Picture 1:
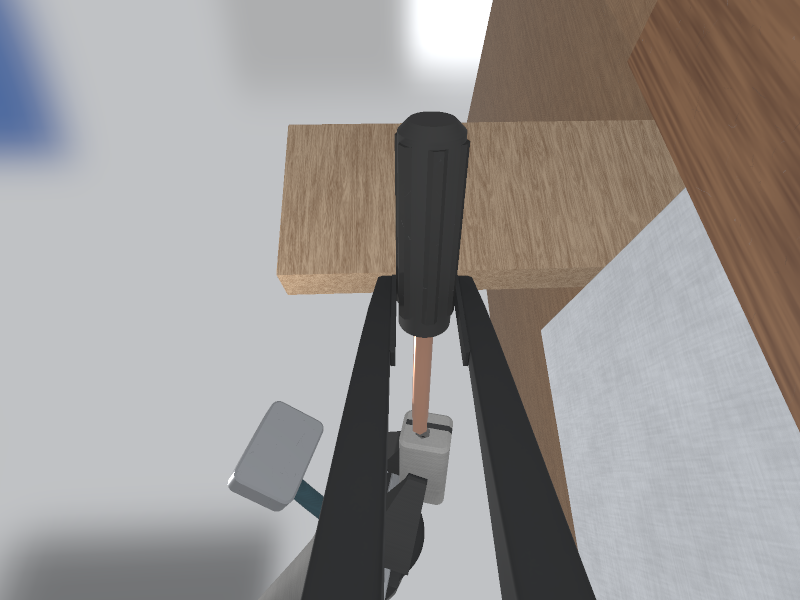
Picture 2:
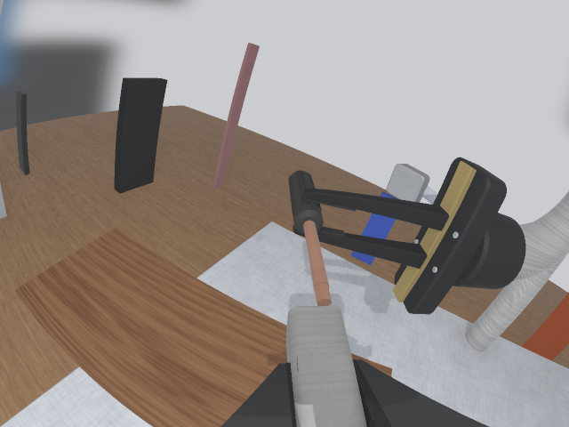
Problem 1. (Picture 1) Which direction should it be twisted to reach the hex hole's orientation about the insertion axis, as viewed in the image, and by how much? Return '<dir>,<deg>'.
clockwise,11
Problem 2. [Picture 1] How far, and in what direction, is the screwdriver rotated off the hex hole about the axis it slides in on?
11 degrees counterclockwise
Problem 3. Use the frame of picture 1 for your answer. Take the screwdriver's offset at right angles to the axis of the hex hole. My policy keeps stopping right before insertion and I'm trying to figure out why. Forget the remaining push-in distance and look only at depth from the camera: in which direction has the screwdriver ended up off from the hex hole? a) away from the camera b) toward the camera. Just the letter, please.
b
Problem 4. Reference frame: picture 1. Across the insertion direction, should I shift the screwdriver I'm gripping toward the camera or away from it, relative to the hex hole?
I should shift it away from the camera.
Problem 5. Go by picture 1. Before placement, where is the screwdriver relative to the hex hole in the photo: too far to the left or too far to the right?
It's too far to the left.
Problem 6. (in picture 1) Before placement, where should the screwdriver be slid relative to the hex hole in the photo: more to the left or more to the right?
It should be slid more to the right.
